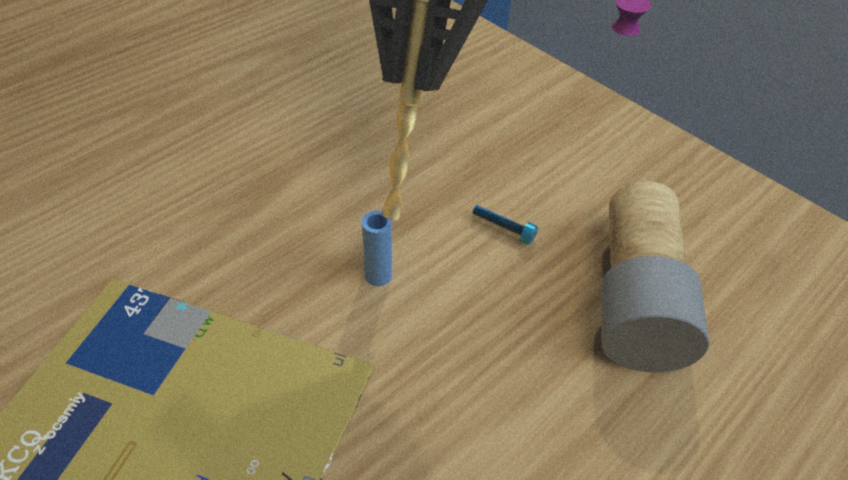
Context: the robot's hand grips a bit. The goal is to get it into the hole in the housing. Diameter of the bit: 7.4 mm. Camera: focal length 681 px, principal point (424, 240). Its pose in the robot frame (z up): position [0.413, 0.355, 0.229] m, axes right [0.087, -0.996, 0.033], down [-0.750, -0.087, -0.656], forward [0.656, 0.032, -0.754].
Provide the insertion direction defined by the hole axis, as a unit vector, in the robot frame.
[0.00, 0.00, -1.00]

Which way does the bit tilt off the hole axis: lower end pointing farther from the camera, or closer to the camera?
Closer

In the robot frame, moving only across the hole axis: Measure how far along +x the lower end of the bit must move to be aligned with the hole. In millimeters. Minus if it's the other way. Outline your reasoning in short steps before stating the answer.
Move right ≈ -5.4 mm, along [0.14, -0.99, 0.00]
Move farther from the camera ≈ 1.1 mm, along [0.99, 0.14, 0.00]
x: -5.4 × 0.14 + 1.1 × 0.99 = 0.3 mm
Answer: 0.3

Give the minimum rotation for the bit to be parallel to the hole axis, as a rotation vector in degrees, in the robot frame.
[-6, -29, 0]

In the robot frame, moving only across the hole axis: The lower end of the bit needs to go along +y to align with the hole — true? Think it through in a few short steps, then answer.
Move right ≈ -5.4 mm, along [0.14, -0.99, 0.00]
Move farther from the camera ≈ 1.1 mm, along [0.99, 0.14, 0.00]
y: -5.4 × -0.99 + 1.1 × 0.14 = 5.5 mm
Answer: Yes

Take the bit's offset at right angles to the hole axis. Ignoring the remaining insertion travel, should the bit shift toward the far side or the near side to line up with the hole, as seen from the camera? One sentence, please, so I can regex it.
It should shift toward the far side.
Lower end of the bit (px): (390, 217)
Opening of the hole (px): (376, 221)
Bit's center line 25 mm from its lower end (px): (400, 154)
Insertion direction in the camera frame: [-0.03, 0.66, 0.75]
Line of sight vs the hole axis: 43°
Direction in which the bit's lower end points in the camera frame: [-0.16, 0.93, 0.34]
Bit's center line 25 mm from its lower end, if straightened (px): (390, 169)
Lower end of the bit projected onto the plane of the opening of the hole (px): (390, 223)
